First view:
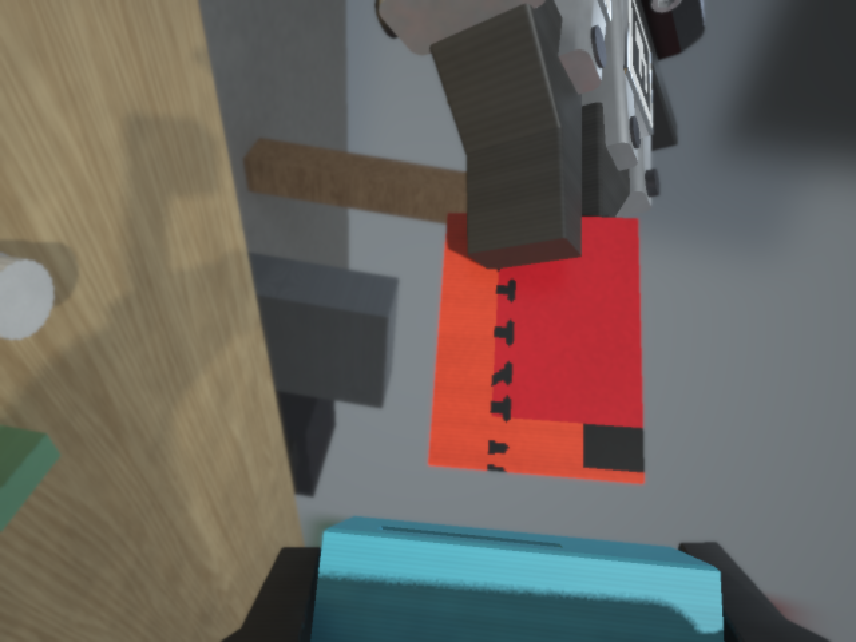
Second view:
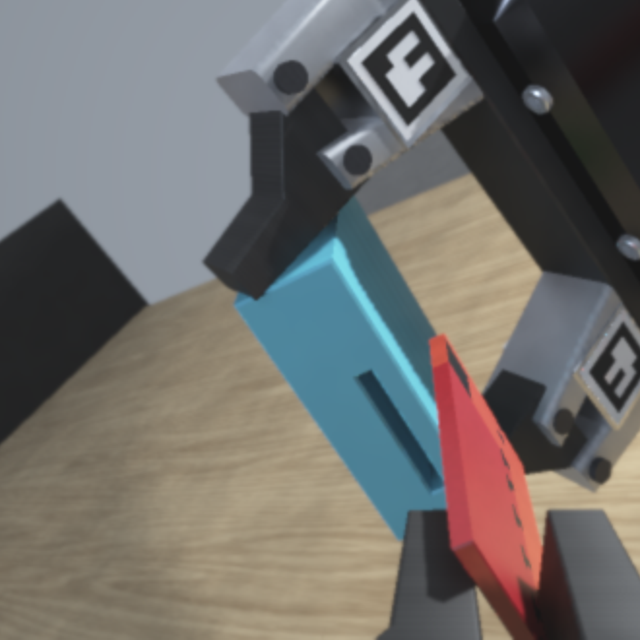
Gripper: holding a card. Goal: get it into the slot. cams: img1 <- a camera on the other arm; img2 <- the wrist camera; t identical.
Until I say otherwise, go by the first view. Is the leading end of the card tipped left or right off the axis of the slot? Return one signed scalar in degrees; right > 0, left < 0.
0

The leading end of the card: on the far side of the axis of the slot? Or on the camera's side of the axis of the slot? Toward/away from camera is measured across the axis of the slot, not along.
camera's side

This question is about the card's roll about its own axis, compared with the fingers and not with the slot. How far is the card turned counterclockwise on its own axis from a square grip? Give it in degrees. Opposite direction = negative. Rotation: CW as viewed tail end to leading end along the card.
28
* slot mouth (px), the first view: (468, 536)
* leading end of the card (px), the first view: (532, 474)
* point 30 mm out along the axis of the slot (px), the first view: (480, 326)
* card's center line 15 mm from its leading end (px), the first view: (536, 346)
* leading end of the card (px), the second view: (477, 403)
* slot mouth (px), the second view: (403, 434)
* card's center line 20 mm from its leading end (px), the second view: (499, 526)
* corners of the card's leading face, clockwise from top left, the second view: (429, 338), (444, 332), (521, 464), (507, 469)
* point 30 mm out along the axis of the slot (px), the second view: (410, 620)
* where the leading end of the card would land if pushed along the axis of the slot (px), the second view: (469, 361)
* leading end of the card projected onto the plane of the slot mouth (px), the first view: (530, 561)

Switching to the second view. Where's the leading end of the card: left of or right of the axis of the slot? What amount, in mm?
10.8 mm right

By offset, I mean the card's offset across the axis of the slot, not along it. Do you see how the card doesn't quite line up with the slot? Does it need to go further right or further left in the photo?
It needs to go further left.

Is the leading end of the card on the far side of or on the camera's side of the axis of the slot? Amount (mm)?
11.8 mm to the camera's side
